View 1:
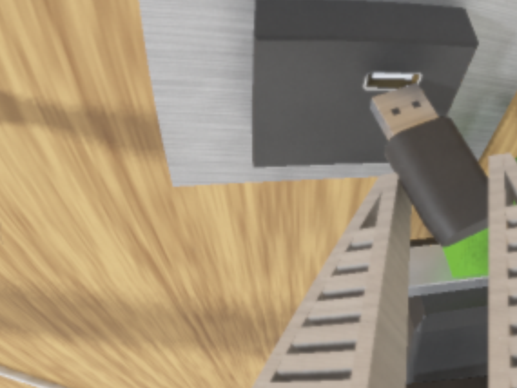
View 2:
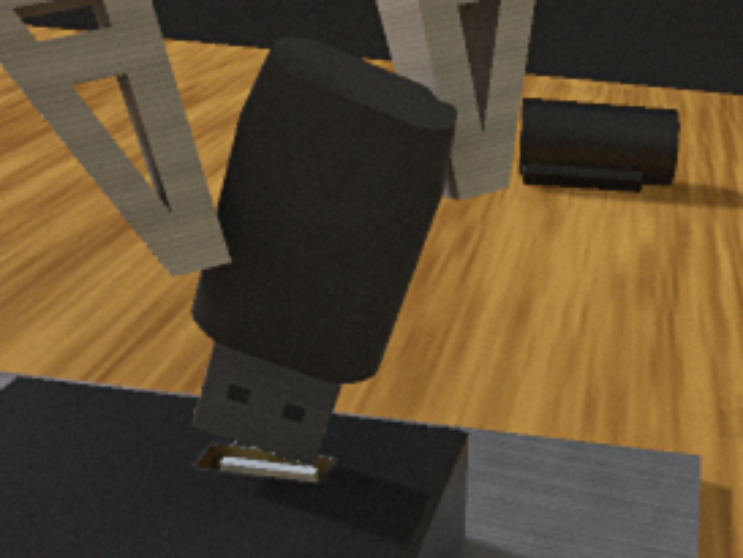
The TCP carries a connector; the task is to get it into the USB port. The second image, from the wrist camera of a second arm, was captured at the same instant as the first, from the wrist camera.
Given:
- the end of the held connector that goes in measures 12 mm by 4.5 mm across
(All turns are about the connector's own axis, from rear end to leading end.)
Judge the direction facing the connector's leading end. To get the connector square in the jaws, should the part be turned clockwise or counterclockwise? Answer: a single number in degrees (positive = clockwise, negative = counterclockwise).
31
